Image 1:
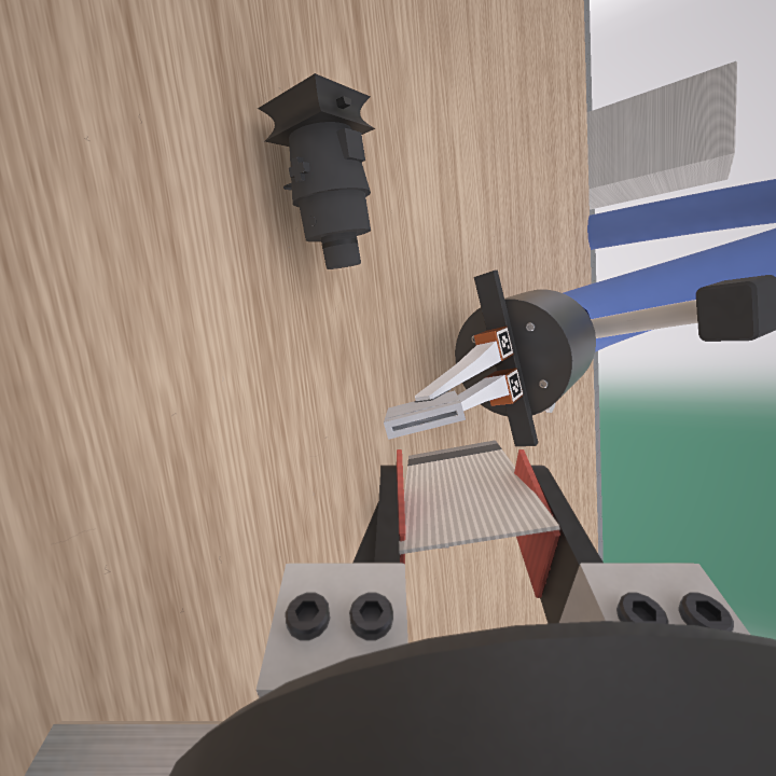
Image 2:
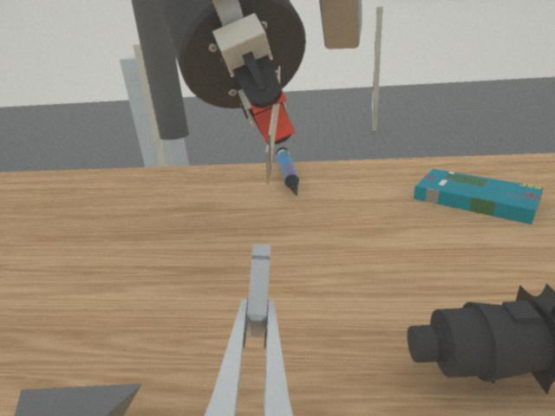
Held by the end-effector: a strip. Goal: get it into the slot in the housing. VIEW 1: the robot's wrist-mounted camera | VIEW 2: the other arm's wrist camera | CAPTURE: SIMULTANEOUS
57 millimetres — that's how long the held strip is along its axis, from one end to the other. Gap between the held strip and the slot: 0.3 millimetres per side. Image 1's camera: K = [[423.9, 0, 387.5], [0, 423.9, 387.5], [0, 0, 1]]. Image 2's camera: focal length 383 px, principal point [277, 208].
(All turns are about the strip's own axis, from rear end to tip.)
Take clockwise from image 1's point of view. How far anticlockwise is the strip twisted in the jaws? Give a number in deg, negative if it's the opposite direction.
12
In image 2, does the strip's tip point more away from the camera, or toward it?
Toward
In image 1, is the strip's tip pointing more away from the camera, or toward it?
Away
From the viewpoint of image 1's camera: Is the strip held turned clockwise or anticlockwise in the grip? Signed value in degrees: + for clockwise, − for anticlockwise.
-12
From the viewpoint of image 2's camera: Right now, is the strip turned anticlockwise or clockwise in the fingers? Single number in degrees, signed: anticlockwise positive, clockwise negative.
-12
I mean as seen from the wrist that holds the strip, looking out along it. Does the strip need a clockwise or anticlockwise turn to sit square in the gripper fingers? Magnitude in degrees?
Clockwise, 12°
